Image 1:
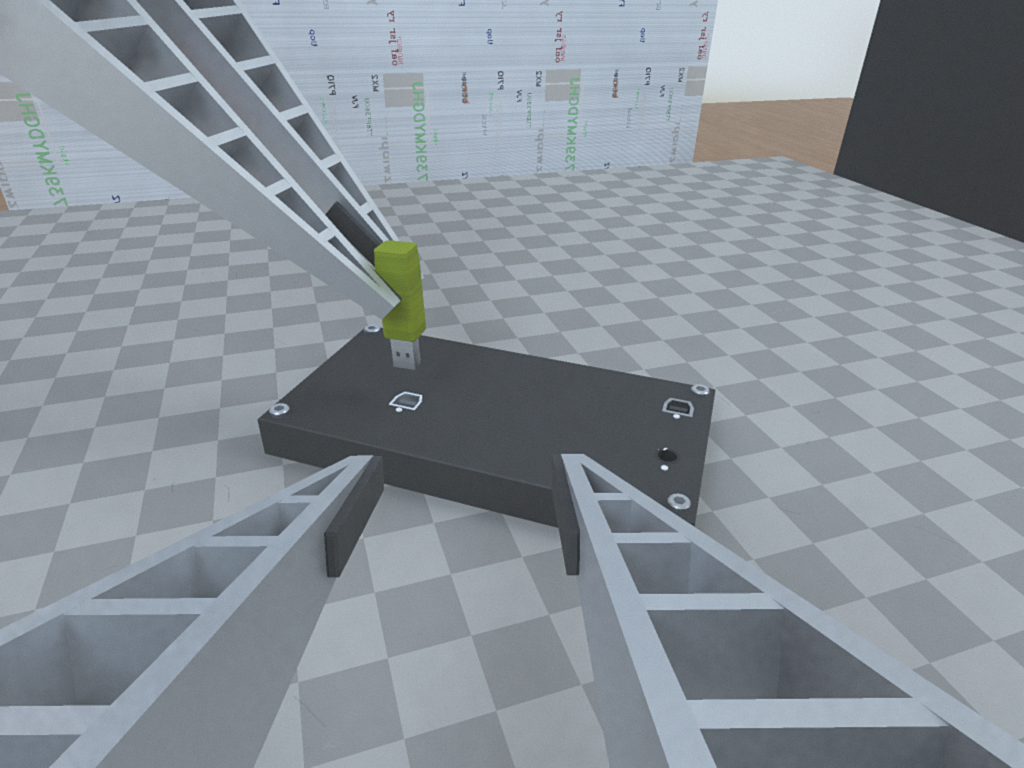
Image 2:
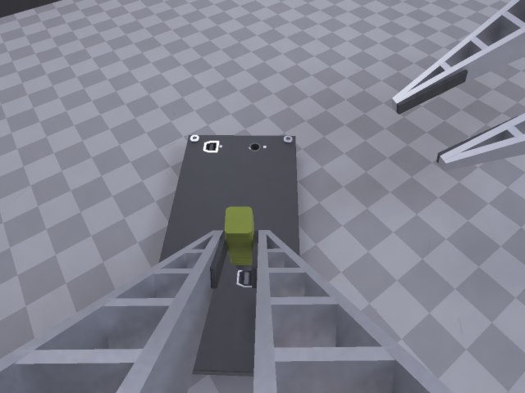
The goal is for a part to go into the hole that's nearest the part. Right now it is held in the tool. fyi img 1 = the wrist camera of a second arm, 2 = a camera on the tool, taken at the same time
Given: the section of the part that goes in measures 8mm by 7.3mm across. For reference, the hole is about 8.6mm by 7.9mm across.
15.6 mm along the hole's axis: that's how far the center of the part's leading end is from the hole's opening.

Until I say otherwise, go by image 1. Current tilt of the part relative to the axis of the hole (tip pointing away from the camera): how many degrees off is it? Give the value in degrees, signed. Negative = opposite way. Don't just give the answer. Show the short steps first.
Tip at [408, 363]
30 mm back along its center line: [399, 284]
If it were straight, that would be at [403, 284]
The difference has a component of 0.3 px towards the camera
At about 1.23 px/mm, that's 0.3 / 1.23 = 0.2 mm
Its back end leans asin(0.2 / 30) = 0° that way
So: 0
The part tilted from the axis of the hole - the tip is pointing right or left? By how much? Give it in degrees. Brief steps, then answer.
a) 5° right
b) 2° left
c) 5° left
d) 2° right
Tip at [408, 363]
30 mm back along its center line: [399, 284]
If it were straight, that would be at [403, 284]
The difference has a component of 3.2 px left
At about 3.11 px/mm, that's 3.2 / 3.11 = 1.0 mm
Its back end leans asin(1.0 / 30) = 2° that way, so its tip points right
So: d
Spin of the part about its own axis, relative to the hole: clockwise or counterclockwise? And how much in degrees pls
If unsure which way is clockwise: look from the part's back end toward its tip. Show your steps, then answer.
Across its tip, its midline runs from [398, 362] to [419, 365]
Matched to the hole, that would run from [398, 361] to [419, 365]
So it's rolled about 2° counterclockwise
So: 2° counterclockwise
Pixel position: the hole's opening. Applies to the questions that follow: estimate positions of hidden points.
[407, 400]
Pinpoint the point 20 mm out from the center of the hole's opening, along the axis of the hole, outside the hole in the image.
[403, 352]
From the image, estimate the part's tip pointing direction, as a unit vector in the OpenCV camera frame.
[0.01, 0.84, 0.54]
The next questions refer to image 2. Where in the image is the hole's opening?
[246, 277]
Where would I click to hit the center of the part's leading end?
[244, 262]
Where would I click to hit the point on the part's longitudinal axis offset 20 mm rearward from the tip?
[241, 245]
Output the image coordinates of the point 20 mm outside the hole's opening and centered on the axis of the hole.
[243, 262]
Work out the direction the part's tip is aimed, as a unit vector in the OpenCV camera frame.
[0.00, 0.55, 0.83]
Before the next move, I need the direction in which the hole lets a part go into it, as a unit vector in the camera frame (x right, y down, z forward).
[0.02, 0.57, 0.82]
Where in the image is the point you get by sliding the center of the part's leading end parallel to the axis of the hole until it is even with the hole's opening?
[246, 274]
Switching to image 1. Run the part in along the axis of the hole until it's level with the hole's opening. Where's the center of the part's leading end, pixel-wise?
[411, 401]
